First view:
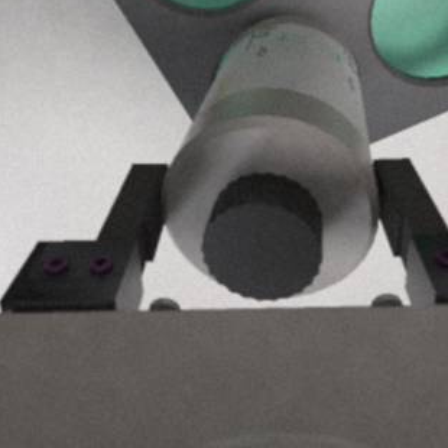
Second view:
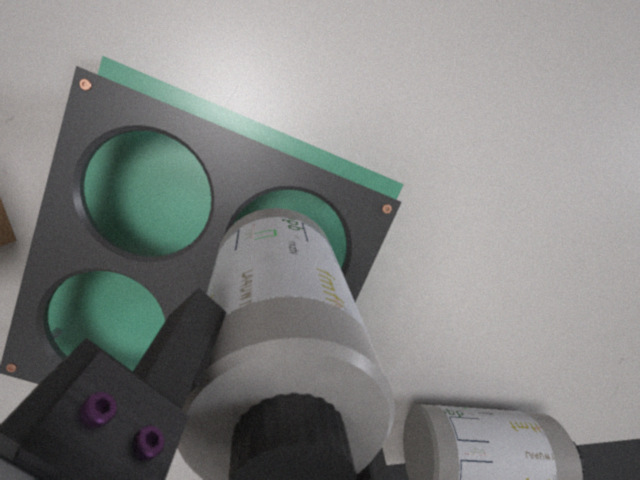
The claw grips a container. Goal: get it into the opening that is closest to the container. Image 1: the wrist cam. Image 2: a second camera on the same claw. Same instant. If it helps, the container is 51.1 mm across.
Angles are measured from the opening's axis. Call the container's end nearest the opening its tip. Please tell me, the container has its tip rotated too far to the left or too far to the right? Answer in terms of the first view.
Too far to the right.

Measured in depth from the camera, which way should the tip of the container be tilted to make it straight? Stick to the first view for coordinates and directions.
Toward the camera

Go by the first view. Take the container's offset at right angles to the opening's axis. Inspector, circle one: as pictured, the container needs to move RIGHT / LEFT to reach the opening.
Left

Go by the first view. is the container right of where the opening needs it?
yes

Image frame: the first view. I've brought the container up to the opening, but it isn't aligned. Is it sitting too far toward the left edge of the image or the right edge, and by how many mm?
The right edge, 2.8 mm

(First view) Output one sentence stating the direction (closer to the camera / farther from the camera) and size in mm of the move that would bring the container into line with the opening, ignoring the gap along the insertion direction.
Move it 6.1 mm farther from the camera.

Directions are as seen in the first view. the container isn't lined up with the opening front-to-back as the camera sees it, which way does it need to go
back, away from the camera
